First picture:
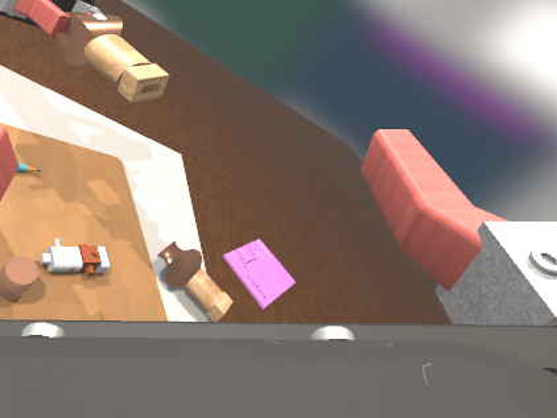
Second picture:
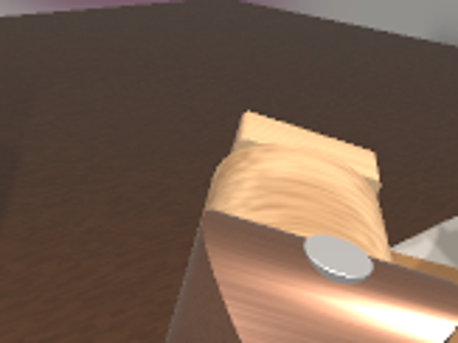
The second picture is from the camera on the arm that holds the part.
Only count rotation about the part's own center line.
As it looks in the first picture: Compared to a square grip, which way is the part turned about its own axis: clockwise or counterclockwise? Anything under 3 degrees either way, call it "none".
Counterclockwise

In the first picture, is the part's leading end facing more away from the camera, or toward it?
Toward

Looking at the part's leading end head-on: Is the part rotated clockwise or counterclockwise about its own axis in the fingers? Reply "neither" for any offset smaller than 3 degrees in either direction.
Counterclockwise
